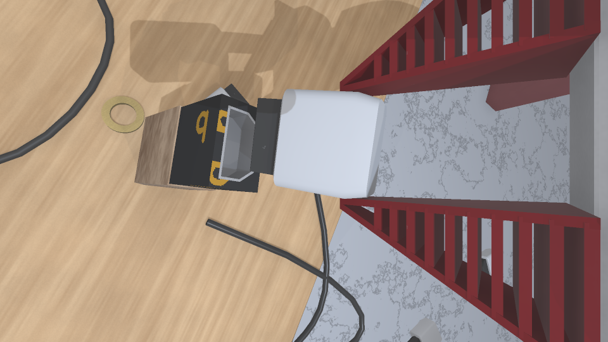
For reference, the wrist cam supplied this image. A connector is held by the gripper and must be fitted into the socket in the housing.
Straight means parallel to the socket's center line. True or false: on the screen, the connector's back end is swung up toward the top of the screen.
False
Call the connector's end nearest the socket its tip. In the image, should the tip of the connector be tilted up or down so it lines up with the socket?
down
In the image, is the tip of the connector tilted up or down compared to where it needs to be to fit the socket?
up
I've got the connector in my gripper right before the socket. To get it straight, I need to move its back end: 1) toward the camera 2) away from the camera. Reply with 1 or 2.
1
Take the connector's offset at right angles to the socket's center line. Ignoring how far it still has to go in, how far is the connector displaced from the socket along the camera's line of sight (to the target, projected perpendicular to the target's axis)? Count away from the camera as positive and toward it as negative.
+1.4 mm
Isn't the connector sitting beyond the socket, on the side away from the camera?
Yes
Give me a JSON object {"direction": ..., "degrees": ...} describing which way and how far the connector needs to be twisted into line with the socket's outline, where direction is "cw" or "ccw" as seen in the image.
{"direction": "cw", "degrees": 8.9}
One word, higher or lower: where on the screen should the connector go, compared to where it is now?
lower
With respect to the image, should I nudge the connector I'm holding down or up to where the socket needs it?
down
